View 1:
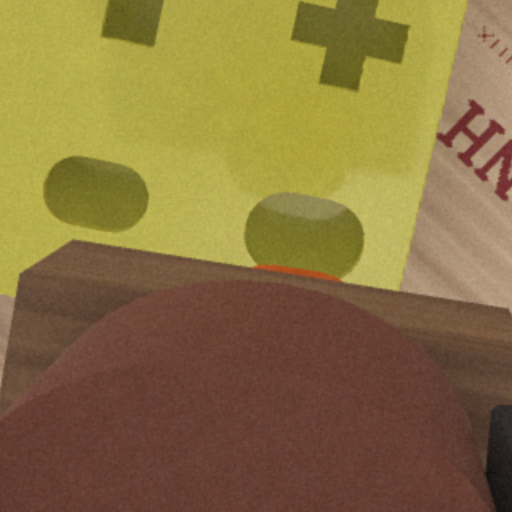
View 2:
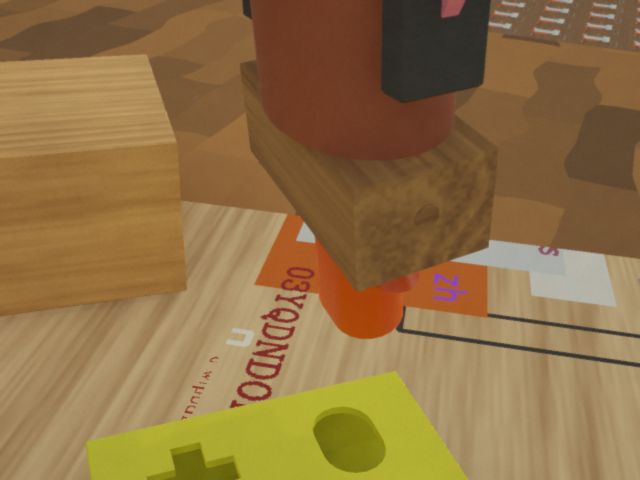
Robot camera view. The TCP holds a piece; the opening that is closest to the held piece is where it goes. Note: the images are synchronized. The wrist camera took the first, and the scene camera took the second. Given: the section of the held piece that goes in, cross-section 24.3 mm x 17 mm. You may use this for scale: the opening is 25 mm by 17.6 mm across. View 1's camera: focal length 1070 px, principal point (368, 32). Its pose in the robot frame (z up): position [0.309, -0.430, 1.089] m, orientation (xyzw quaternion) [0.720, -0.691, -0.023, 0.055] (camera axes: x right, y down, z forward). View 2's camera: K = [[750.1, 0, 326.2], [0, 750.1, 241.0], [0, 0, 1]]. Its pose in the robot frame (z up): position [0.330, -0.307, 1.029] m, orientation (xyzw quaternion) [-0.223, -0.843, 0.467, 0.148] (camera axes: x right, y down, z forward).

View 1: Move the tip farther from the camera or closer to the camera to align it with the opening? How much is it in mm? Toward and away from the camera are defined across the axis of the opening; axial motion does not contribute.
1 mm farther
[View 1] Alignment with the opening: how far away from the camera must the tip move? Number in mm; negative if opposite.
+1
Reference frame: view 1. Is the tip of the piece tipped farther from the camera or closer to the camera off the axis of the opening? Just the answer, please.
farther
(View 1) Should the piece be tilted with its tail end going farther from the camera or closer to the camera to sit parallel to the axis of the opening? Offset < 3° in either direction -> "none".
farther
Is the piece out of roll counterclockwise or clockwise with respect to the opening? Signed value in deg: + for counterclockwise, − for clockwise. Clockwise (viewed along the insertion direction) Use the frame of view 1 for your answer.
+3
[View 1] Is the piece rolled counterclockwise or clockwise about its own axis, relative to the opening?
counterclockwise
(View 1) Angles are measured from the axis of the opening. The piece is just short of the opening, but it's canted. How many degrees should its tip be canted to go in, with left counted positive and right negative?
+3°
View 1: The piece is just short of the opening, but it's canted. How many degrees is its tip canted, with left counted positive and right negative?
-3°
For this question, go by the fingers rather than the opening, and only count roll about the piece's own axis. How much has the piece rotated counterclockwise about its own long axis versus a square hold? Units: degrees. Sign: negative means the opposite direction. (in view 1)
-5
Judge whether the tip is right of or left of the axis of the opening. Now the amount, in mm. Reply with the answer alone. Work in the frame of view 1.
2 mm left
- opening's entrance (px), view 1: (304, 237)
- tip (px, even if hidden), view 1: (290, 318)
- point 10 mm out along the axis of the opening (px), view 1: (303, 252)
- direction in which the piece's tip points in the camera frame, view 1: [-0.01, 0.02, 1.00]
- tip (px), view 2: (360, 306)
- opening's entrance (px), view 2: (348, 438)
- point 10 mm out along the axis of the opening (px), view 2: (350, 411)
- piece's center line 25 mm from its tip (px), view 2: (357, 223)
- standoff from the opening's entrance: 46 mm
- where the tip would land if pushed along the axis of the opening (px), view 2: (349, 443)
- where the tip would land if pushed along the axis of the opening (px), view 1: (296, 233)
